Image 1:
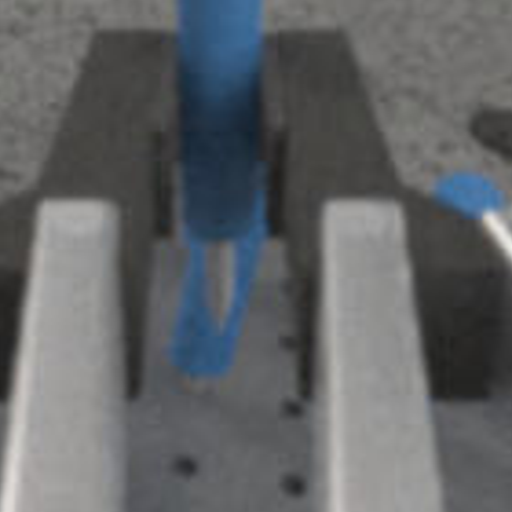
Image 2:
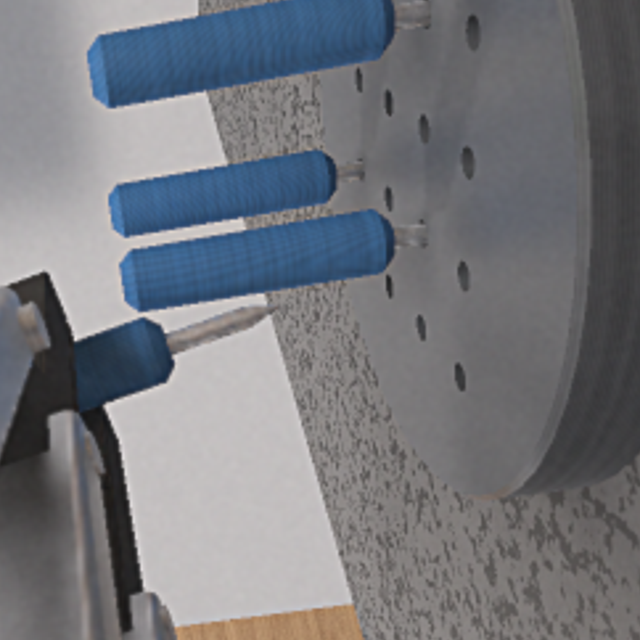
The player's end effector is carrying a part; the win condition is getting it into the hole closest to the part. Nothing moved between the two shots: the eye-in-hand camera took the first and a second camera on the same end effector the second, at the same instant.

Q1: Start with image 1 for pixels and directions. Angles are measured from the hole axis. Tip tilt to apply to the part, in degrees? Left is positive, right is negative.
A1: +11°
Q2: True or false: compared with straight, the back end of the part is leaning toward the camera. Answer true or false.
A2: true
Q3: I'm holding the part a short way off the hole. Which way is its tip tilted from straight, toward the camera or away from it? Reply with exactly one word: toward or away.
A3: away
